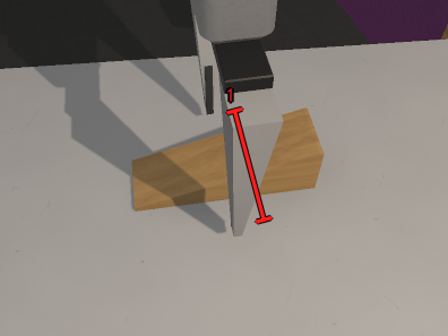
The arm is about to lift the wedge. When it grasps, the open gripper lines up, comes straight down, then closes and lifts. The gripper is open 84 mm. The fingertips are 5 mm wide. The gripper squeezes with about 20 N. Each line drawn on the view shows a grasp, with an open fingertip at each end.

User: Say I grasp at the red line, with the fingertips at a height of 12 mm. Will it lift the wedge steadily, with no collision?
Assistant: Yes.
